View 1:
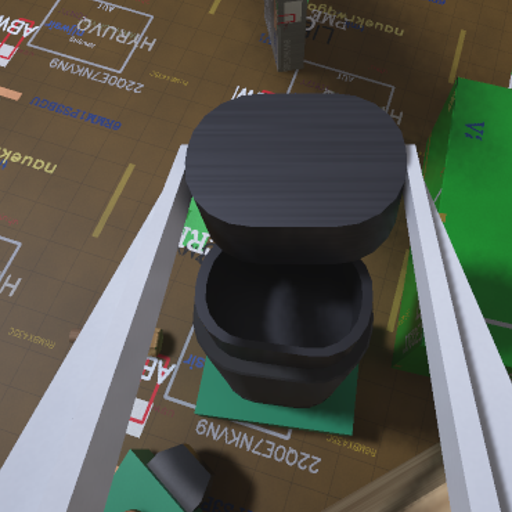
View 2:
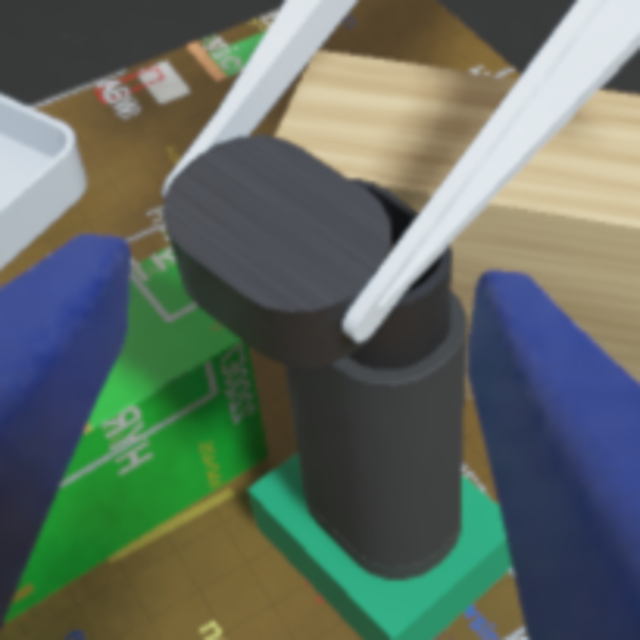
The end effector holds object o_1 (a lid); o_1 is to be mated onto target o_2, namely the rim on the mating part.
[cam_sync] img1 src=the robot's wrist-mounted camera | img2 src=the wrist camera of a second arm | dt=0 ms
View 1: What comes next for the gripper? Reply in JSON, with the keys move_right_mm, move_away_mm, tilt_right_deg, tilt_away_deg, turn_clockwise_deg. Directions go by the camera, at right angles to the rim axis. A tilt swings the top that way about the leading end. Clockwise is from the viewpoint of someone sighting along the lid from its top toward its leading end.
{"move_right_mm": -2.6, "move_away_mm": -22.7, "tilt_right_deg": 4, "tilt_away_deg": -4, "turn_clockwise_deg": 7}

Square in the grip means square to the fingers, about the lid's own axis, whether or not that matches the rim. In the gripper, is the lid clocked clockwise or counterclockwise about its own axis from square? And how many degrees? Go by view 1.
0°
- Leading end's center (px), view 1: [300, 199]
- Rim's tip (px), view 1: [284, 290]
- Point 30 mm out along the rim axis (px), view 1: [285, 252]
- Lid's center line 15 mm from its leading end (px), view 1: [297, 170]
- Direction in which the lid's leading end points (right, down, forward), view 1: [0.00, 0.51, 0.86]
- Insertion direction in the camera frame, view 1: [-0.08, 0.44, 0.89]
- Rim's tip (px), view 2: [365, 238]
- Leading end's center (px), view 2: [285, 278]
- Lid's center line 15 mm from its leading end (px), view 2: [278, 237]
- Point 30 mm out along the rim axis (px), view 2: [358, 143]
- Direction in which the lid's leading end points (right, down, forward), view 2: [0.00, 0.61, 0.79]
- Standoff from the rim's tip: 4.1 mm
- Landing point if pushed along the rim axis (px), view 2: [286, 290]
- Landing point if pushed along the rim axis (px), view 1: [299, 206]

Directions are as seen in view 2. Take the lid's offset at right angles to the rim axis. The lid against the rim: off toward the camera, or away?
toward the camera

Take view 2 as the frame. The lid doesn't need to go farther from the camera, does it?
Yes, it does.

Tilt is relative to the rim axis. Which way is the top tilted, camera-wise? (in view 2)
Toward the camera.
